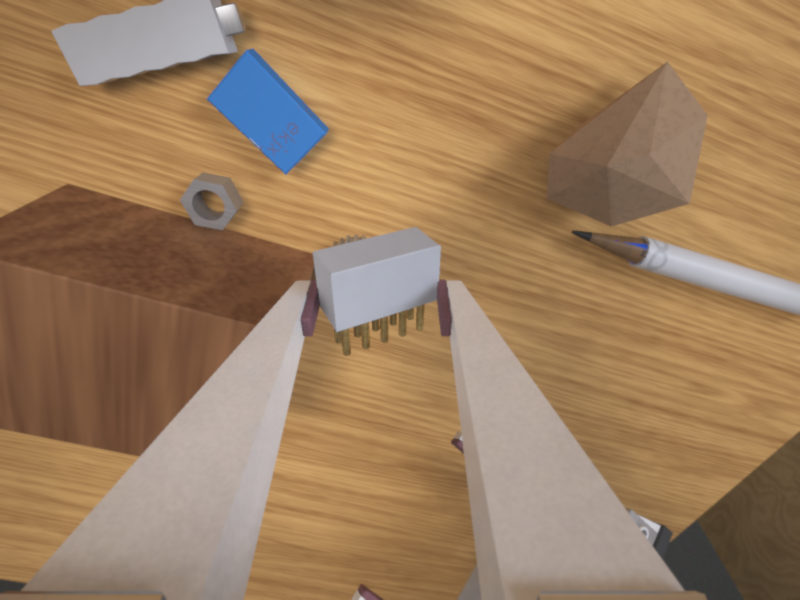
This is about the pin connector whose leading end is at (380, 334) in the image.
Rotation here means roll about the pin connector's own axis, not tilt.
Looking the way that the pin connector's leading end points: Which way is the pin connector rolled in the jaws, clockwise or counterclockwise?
Counterclockwise
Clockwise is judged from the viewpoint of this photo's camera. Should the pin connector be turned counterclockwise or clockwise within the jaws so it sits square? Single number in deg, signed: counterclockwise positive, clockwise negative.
-27.9
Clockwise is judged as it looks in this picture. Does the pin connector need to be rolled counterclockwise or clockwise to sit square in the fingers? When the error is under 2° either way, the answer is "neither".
Clockwise
